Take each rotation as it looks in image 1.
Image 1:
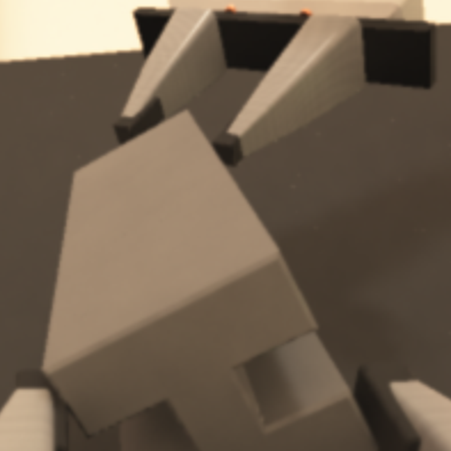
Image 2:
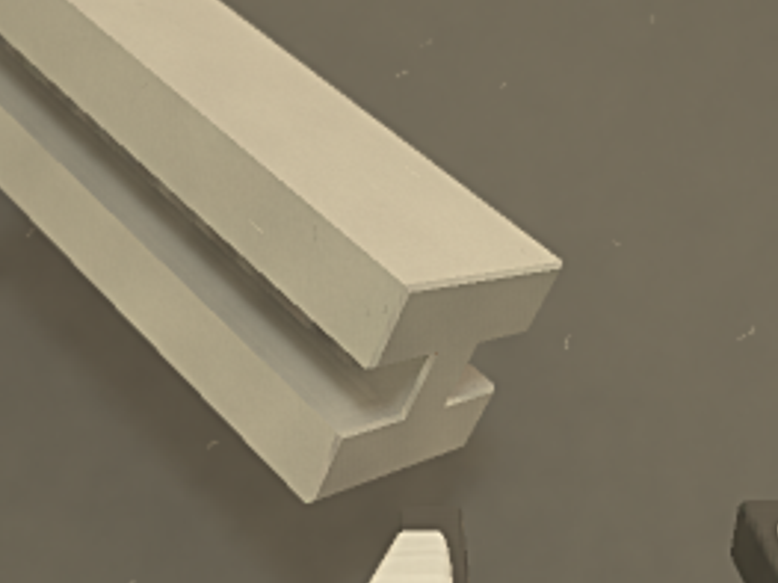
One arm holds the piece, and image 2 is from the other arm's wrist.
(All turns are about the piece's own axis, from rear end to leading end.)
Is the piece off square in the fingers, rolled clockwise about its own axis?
No
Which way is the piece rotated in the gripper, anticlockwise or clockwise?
Anticlockwise
